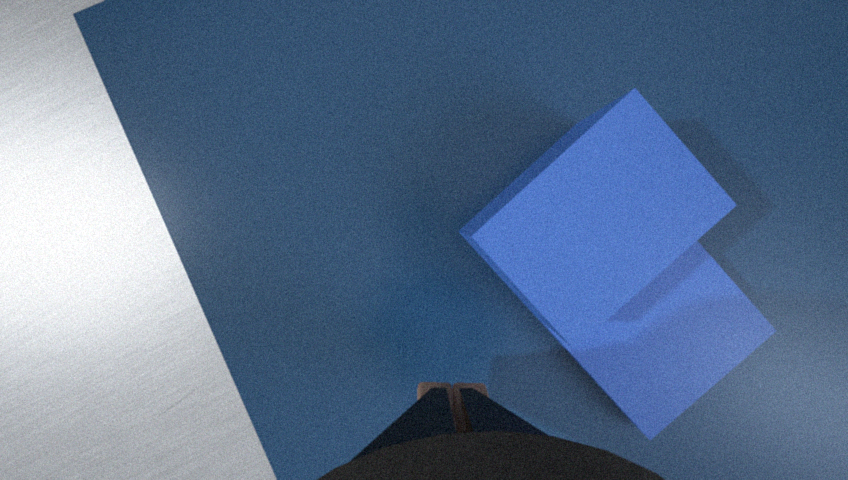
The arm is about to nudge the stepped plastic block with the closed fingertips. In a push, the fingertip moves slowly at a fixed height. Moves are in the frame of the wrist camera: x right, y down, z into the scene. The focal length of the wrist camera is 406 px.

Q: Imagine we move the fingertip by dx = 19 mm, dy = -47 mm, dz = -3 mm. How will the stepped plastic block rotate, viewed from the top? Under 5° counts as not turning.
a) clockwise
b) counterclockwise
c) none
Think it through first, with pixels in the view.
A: The push goes from (451, 409) to (513, 261).
In the view, it goes mostly up.
The center of mass is at (596, 249). Projected to the push's height, it's at (608, 251).
The push's line passes left of the center of mass.
Pushing up, left of the center of mass, turns it clockwise.
Answer: a
